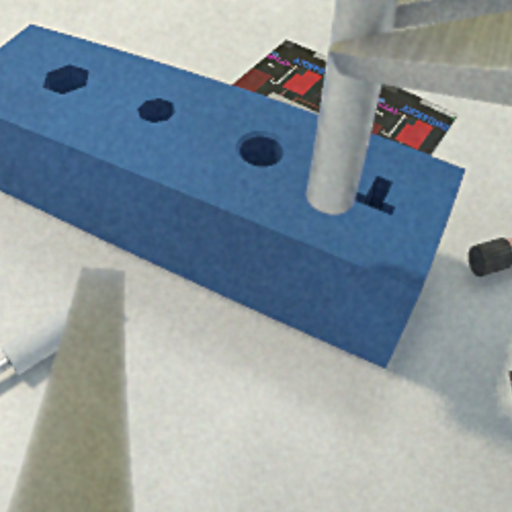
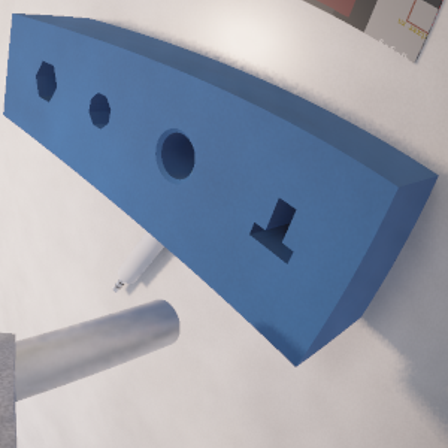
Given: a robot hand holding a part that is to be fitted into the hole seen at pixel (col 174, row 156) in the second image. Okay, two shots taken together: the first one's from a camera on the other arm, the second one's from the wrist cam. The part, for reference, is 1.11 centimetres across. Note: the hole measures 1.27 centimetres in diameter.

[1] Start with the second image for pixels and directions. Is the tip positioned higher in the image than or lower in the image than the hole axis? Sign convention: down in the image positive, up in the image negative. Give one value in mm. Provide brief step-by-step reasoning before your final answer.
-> Tip at [163, 322], hole at [174, 156]
Gap along the axis ≈ 20.5 mm
Pushed straight in, it lands at [219, 299]
Its miss has a component of 151.1 px down in the image
Scale that way ≈ 3.85 px/mm
Offset = 151.1 / 3.85 = 39.2 mm
Answer: 39.2
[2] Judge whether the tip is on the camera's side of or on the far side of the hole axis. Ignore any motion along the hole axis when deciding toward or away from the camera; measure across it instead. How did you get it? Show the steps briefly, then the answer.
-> The second image: tip at [163, 322], hole at [174, 156]
The first image: tip at [330, 196], hole at [261, 148]
Let g be the gap along the axis, d the offset away from the second image's camera, and s the offset downward in the second image
s ≈ 39.2 mm
In the second image it looks 5.5 mm out along the axis: 0.71 g + 0.69 d - 0.16 s = 5.5
In the first image it looks 16.3 mm across the axis (right is positive): -0.95 d + 0.32 s = 16.3
Solving: g = 20.4 mm, d = -4.0 mm
Answer: Camera's side
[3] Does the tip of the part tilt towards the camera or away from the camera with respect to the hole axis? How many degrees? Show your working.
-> Tip at [163, 322]
30 mm back along its center line: [52, 359]
If it were straight, that would be at [51, 363]
The difference has a component of 1.9 px towards the camera
At about 2.3 px/mm, that's 1.9 / 2.3 = 0.8 mm
Its tail end leans asin(0.8 / 30) = 2° that way, so its tip points away from the camera
Answer: Away, 2 deg
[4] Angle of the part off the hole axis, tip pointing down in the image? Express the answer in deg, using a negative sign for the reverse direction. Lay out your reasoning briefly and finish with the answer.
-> Tip at [163, 322]
30 mm back along its center line: [52, 359]
If it were straight, that would be at [51, 363]
The difference has a component of 4.4 px up in the image
At about 4.91 px/mm, that's 4.4 / 4.91 = 0.9 mm
Its tail end leans asin(0.9 / 30) = 2° that way, so its tip points down in the image
Answer: 2
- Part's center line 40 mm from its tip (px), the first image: [359, 43]
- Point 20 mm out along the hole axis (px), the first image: [265, 93]
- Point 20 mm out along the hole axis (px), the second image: [115, 162]
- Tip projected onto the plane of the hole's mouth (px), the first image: [319, 252]
